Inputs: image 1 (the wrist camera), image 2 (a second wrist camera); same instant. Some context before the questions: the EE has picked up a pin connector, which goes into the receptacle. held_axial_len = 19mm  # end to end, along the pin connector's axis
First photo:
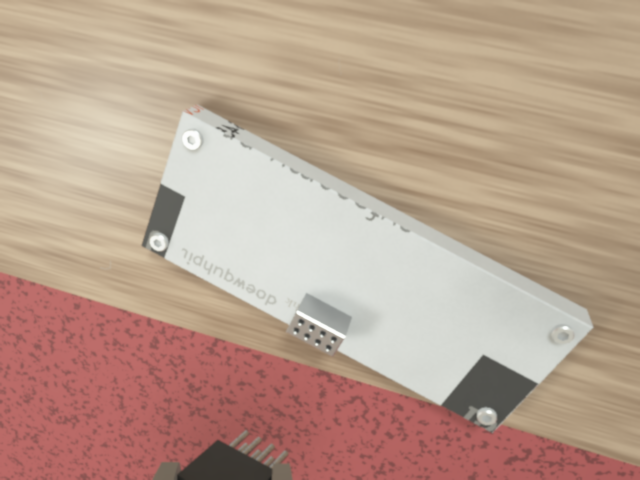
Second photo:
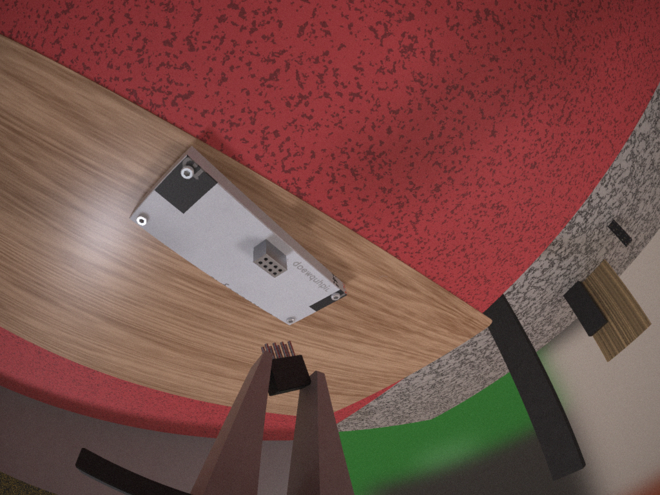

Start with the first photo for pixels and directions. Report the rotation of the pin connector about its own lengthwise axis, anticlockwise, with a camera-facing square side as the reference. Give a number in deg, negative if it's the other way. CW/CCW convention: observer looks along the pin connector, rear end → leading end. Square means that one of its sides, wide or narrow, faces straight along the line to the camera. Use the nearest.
31

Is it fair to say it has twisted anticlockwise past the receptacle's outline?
Yes

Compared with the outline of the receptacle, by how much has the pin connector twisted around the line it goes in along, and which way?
Anticlockwise, 23°.

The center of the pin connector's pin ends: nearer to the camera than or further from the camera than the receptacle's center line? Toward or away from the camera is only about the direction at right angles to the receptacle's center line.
further

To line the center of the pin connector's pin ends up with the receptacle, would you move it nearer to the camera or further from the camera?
nearer

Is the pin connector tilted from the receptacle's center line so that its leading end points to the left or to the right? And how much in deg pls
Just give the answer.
right, 18°

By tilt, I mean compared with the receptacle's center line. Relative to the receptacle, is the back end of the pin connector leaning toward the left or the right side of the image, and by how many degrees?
Toward the left side, 18 degrees
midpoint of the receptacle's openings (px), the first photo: (314, 335)
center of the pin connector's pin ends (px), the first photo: (265, 449)
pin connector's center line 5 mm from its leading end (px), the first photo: (251, 463)
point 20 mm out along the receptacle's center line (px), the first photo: (296, 380)
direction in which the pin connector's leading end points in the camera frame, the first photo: [0.53, -0.29, 0.80]
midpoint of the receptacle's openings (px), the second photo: (270, 266)
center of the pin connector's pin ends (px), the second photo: (275, 344)
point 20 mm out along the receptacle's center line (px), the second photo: (271, 299)
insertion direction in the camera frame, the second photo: [-0.16, -0.68, 0.72]
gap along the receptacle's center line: 42.8 mm
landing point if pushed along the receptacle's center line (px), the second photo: (271, 266)
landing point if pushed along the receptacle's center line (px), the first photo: (313, 336)
